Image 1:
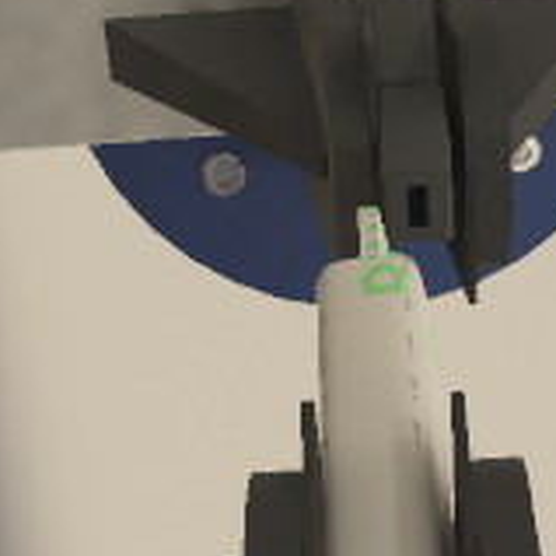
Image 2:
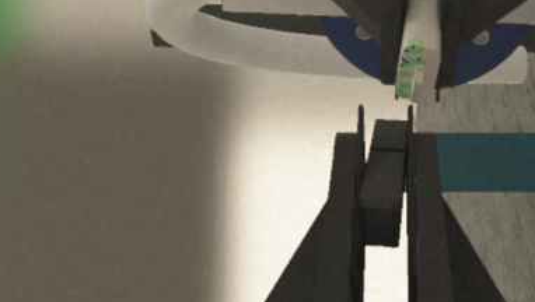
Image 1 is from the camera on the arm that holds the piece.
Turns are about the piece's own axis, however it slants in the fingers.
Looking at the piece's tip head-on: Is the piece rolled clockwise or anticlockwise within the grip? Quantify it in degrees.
Clockwise, 9°
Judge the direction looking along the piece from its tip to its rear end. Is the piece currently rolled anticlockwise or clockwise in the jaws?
Clockwise
